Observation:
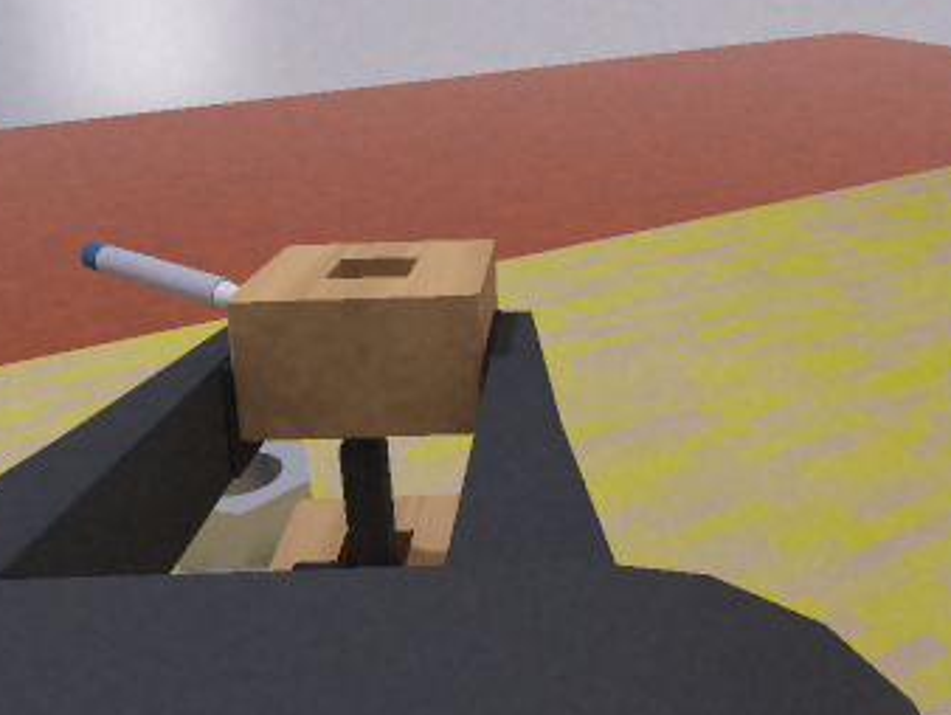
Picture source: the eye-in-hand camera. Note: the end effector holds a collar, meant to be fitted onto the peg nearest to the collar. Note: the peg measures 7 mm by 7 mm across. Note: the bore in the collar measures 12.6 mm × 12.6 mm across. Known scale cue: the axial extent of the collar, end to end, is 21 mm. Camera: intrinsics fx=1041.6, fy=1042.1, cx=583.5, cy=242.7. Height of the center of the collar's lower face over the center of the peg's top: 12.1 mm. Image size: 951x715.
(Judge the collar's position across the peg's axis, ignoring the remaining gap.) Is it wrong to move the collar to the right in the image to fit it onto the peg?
Yes

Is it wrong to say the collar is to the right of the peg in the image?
No

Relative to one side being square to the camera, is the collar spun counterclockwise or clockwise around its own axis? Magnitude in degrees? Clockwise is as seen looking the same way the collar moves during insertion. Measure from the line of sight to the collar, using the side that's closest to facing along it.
clockwise, 11 degrees

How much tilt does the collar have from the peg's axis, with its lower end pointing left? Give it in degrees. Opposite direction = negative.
+1

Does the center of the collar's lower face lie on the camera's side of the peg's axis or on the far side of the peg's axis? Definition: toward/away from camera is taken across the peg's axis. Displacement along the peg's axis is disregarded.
camera's side

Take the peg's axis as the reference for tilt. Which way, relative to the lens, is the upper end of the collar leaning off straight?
Away from the lens
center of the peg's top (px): (362, 433)
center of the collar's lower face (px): (382, 393)
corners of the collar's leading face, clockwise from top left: (298, 360), (500, 353), (486, 434), (236, 442)
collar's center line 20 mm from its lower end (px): (373, 272)
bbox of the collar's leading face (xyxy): [236, 353, 500, 442]
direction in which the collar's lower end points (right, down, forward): [0.03, 0.97, 0.22]
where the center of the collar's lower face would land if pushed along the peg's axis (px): (389, 460)
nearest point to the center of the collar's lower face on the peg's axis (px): (355, 369)
